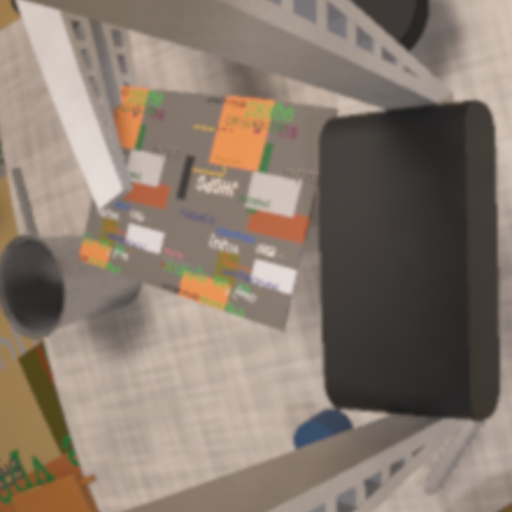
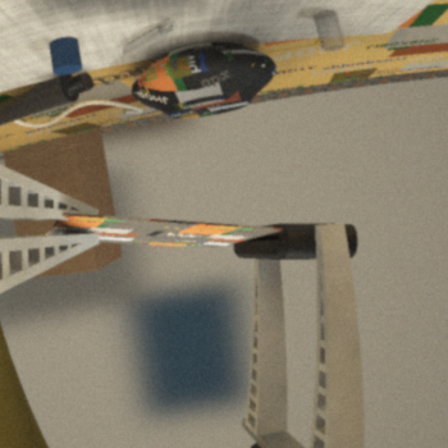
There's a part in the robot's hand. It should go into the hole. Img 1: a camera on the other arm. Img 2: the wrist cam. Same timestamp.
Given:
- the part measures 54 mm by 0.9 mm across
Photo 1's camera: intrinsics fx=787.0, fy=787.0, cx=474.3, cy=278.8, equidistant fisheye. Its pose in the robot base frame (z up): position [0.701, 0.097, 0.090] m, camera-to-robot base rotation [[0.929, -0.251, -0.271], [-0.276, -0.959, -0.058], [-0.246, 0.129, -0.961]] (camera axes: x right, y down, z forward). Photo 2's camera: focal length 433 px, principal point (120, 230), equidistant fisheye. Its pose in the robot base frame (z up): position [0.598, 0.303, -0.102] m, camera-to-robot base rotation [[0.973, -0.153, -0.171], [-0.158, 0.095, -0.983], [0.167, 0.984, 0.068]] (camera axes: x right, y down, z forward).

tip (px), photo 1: (309, 219)
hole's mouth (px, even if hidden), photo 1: (337, 256)
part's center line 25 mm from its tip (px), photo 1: (235, 202)
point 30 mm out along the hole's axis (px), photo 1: (239, 259)
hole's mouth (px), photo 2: (254, 239)
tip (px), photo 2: (246, 239)
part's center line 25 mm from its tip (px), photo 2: (196, 236)
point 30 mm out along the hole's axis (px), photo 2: (193, 239)
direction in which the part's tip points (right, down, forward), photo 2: [0.96, 0.05, 0.28]
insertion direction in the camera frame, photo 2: [1.00, 0.00, 0.06]
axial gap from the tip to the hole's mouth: 7.7 mm
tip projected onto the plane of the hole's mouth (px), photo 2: (261, 239)
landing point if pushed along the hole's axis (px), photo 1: (336, 217)
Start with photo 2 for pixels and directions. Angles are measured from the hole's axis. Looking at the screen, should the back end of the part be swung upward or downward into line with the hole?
downward
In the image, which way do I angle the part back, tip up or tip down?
Tip up
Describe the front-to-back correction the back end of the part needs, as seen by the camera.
Leaning away from the camera
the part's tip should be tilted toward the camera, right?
yes
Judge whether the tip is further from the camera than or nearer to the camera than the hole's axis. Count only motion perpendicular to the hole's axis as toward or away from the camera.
nearer
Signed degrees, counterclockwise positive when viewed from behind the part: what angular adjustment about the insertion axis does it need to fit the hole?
-7.1
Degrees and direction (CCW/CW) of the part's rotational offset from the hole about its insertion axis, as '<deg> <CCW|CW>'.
7.1 CCW
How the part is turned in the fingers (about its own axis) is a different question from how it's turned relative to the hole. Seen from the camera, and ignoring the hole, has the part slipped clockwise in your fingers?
No
